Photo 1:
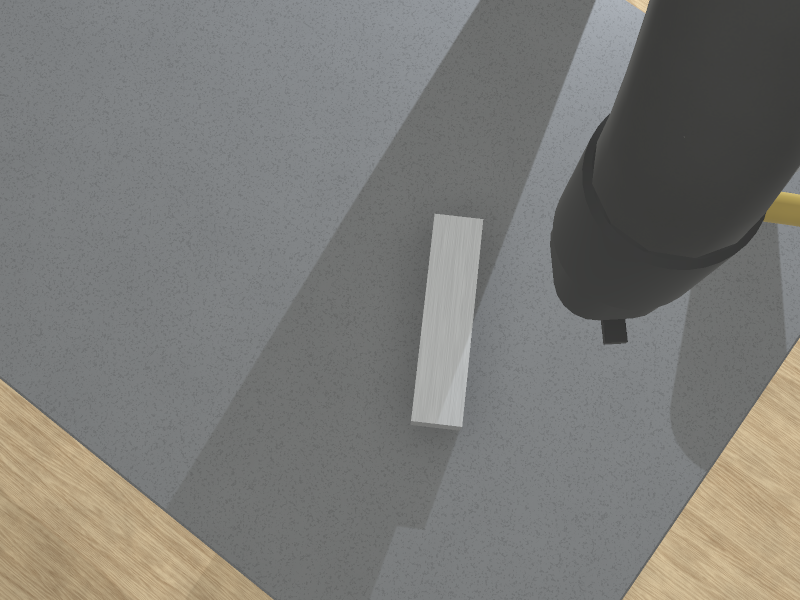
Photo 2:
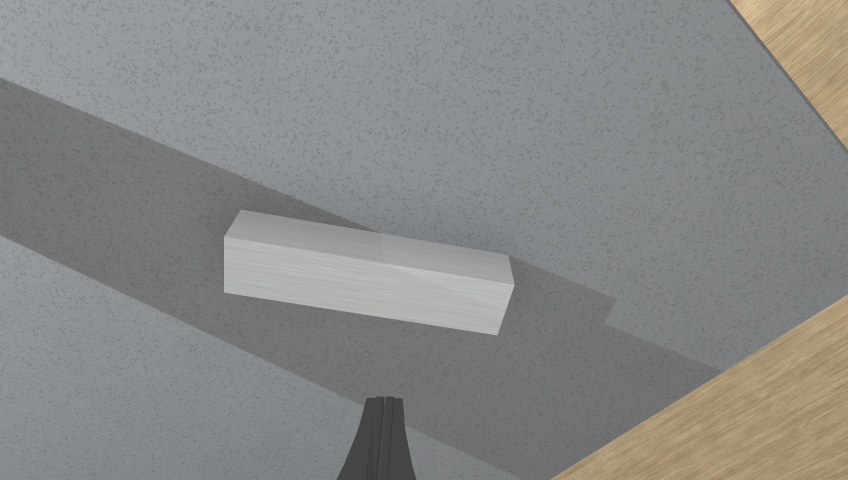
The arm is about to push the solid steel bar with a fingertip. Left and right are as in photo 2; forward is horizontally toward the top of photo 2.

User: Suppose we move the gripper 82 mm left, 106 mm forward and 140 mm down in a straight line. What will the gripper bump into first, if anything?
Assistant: Nothing
